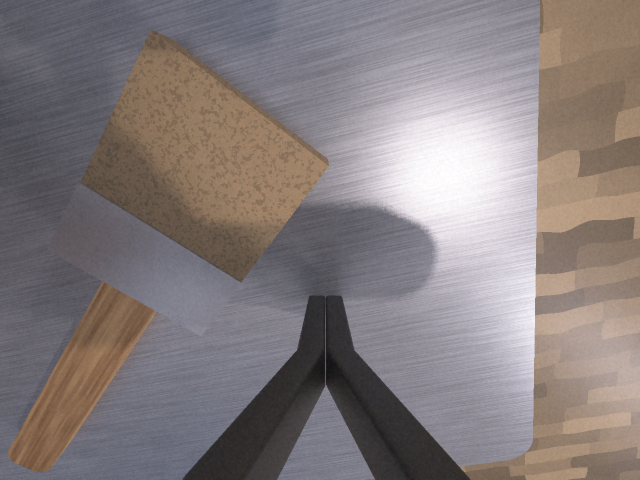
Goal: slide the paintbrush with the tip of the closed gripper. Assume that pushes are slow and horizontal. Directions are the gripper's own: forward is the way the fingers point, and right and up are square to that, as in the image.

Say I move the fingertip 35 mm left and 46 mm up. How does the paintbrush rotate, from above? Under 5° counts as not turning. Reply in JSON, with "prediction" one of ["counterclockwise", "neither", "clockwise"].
{"prediction": "counterclockwise"}
